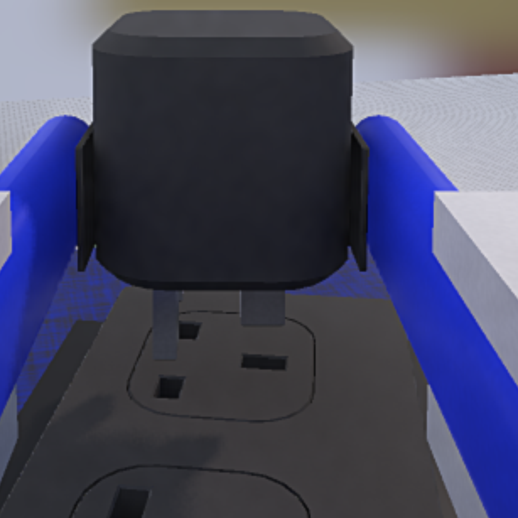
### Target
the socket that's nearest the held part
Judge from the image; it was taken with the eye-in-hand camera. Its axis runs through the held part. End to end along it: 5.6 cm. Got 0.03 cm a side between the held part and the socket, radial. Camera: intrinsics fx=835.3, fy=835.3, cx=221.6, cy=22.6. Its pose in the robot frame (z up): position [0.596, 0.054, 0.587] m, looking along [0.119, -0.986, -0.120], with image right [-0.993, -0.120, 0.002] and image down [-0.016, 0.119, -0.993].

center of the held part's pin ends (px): (221, 322)
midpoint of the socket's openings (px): (225, 359)
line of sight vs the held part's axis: 63.6°
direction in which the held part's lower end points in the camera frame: [0.00, 0.99, 0.12]
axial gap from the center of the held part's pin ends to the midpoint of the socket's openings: 13.2 mm
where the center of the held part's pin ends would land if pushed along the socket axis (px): (221, 389)
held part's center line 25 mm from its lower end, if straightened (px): (221, 190)

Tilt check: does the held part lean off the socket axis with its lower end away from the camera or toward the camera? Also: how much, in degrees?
toward, 0.2°

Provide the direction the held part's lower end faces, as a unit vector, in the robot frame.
[0.00, 0.00, -1.00]

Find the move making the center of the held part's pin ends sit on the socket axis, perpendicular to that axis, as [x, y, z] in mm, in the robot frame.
[0.4, -10.7, 0.0]

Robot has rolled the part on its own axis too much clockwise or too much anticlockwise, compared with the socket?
anticlockwise

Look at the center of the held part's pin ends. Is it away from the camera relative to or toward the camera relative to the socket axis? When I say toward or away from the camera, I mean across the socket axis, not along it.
toward

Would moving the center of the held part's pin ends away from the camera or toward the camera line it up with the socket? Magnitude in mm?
away, 10.7 mm

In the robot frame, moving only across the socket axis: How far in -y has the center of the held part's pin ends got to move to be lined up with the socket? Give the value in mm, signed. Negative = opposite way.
10.7

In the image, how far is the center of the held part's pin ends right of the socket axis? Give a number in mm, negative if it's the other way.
-0.8

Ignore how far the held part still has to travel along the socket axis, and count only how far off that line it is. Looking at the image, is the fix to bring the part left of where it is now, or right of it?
The fix is to bring it right.

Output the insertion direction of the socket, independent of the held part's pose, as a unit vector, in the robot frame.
[0.00, 0.00, -1.00]
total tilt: 0.2°
